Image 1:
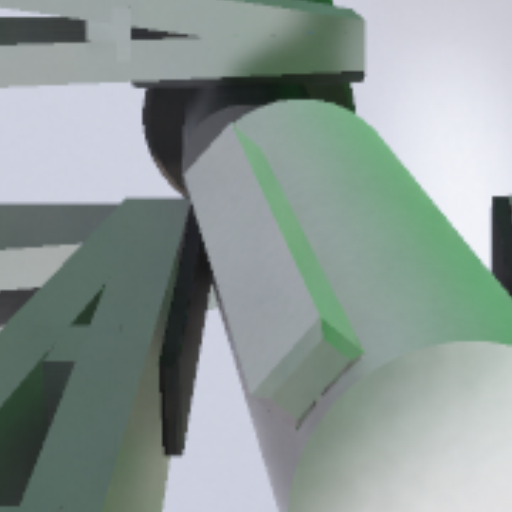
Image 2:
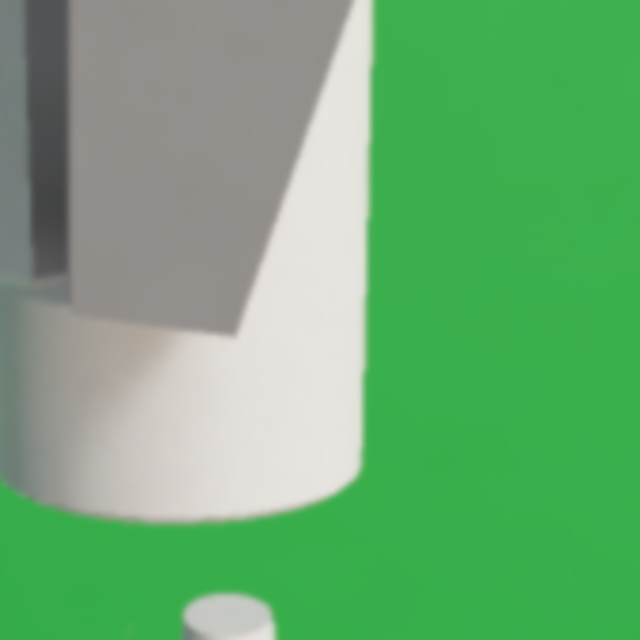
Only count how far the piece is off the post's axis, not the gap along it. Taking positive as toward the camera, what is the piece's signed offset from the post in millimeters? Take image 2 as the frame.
-4 mm
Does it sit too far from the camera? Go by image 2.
Yes.
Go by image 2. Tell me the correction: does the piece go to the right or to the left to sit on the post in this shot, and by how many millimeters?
To the right, 2 millimeters
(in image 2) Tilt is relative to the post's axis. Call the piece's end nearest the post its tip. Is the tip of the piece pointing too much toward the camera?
Yes
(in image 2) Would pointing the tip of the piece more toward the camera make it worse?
Yes
